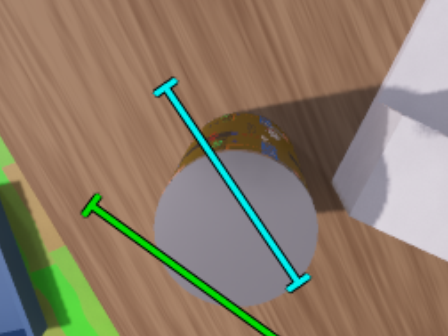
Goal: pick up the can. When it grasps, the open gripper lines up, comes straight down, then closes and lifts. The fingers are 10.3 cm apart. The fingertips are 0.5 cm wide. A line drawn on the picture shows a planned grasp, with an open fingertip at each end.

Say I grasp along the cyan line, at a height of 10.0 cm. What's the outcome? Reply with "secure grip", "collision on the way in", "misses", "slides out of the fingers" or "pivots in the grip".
secure grip
